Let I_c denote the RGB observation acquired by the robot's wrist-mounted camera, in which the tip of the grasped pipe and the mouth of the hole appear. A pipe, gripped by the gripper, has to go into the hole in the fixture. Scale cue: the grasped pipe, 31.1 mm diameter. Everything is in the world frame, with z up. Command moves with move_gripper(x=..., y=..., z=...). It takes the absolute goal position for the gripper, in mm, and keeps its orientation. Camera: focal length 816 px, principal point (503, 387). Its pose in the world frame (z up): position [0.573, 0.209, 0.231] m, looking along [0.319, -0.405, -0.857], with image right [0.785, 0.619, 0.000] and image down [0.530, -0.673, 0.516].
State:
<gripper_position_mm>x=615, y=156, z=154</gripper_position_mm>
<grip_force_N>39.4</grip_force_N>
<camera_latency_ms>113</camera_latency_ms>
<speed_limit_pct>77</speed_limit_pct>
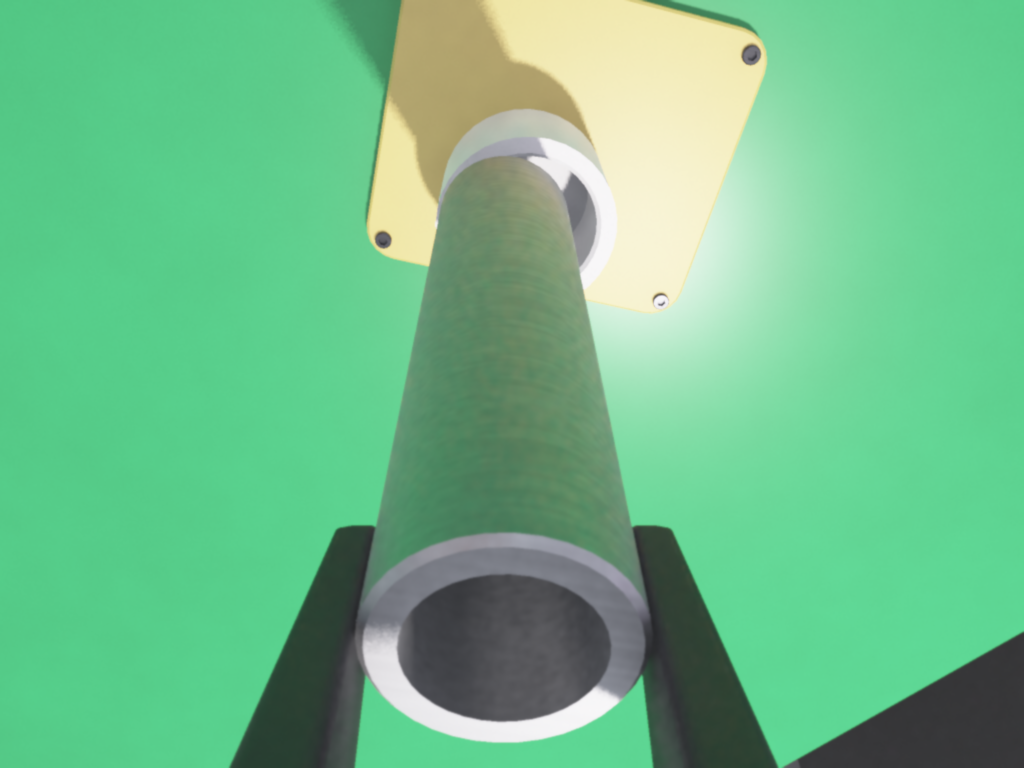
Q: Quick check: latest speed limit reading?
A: 77%
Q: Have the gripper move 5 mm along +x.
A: move_gripper(x=620, y=156, z=154)
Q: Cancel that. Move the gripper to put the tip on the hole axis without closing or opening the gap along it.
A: move_gripper(x=622, y=156, z=154)
